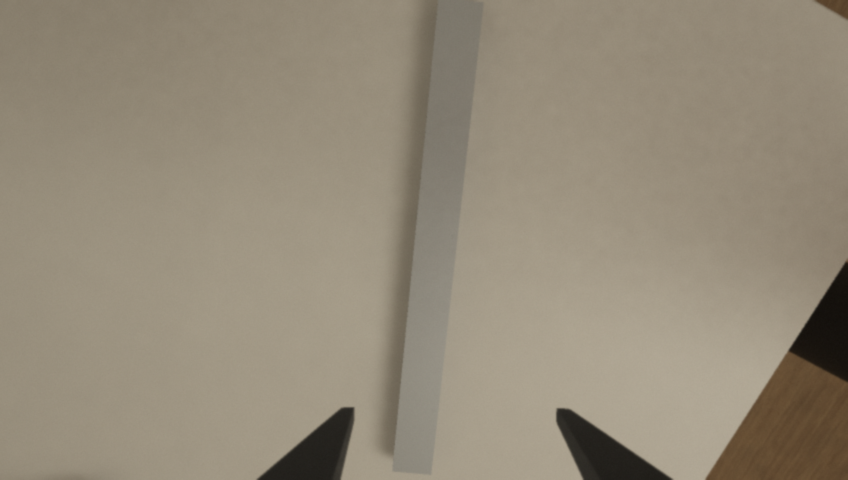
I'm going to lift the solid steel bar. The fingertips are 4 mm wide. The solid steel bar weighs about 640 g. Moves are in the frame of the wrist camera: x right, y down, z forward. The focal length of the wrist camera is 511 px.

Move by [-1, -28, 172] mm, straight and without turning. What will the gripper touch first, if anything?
The table

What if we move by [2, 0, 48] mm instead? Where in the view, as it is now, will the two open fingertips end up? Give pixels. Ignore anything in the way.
[378, 368] and [528, 369]

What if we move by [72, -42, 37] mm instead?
[578, 255] and [737, 257]
